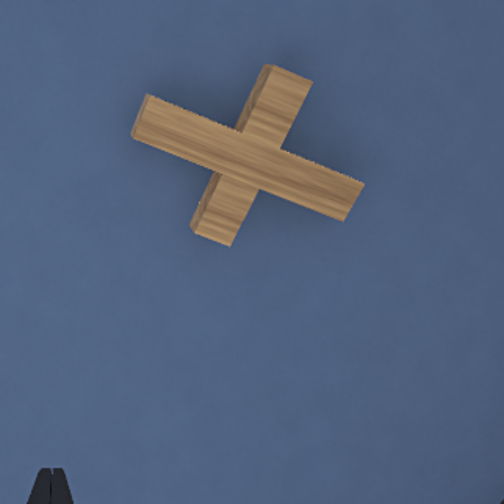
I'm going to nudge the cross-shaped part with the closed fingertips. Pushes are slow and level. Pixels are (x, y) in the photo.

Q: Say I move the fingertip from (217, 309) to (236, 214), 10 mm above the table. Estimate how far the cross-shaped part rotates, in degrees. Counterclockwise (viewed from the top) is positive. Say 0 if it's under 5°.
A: 0
